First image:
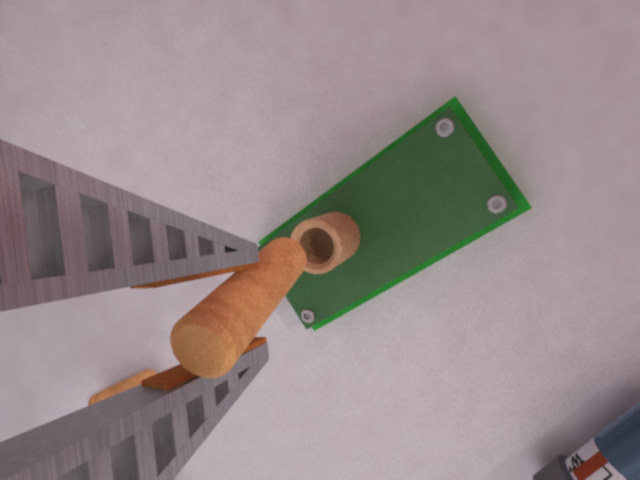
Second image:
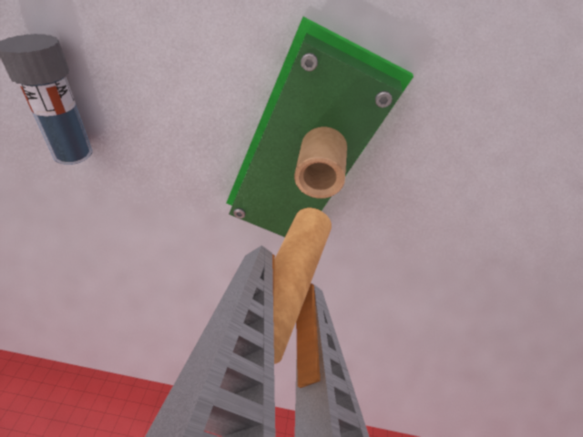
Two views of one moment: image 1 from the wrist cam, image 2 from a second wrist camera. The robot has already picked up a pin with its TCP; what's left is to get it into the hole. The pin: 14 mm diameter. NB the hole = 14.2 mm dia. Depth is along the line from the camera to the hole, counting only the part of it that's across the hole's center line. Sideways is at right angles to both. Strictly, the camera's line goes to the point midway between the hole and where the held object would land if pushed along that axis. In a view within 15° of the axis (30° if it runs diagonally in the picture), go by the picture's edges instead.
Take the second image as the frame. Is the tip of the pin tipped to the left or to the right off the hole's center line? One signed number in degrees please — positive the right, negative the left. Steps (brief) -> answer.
Tip at (314, 220)
30 mm back along its center line: (288, 279)
If it were straight, that would be at (305, 284)
The difference has a component of 17.4 px to the left
At about 3.15 px/mm, that's 17.4 / 3.15 = 5.5 mm
Its rear end leans asin(5.5 / 30) = 11° that way, so its tip points to the right
Final answer: +11

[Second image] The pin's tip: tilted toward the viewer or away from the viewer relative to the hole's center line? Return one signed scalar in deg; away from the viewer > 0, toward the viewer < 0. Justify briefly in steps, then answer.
If it were straight, the pin would be seen about 43° from end-on
It's seen about 43° from end-on
Its rear end leans 43 - 43 = 0°
Final answer: 0
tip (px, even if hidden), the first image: (286, 257)
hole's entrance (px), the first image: (314, 246)
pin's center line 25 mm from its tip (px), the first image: (258, 287)
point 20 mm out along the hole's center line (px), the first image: (292, 257)
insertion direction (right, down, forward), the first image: [0.38, -0.17, 0.91]
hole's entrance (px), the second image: (319, 179)
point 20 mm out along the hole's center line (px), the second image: (314, 209)
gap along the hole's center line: 24.8 mm
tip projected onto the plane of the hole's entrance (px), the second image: (320, 181)
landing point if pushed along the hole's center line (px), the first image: (315, 243)
